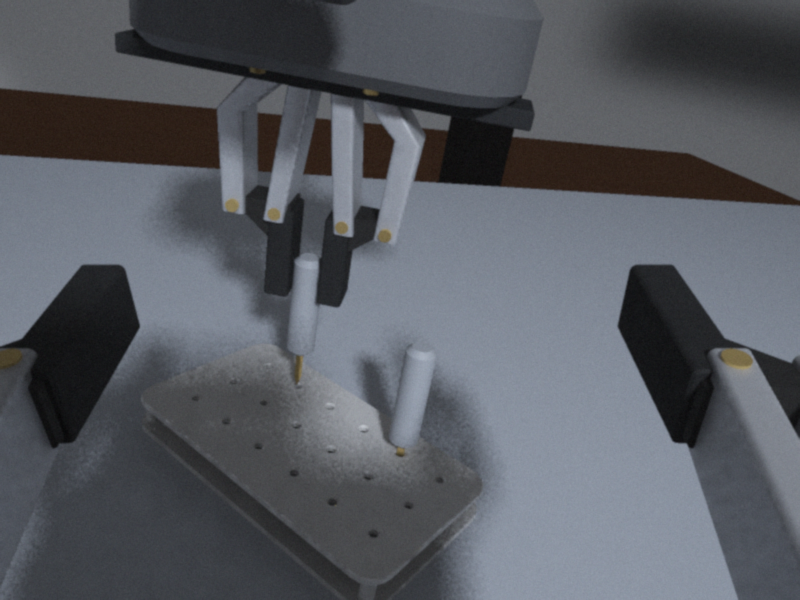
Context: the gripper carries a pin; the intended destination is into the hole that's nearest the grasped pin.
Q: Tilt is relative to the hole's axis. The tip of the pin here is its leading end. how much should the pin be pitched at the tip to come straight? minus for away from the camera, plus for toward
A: +2.3°

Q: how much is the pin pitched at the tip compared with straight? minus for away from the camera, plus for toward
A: -2.3°

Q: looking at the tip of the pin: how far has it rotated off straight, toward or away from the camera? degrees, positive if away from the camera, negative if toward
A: +2.3°

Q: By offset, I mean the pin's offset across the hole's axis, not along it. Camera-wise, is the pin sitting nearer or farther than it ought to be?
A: nearer

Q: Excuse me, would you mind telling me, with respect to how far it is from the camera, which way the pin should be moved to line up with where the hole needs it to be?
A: Farther from the camera
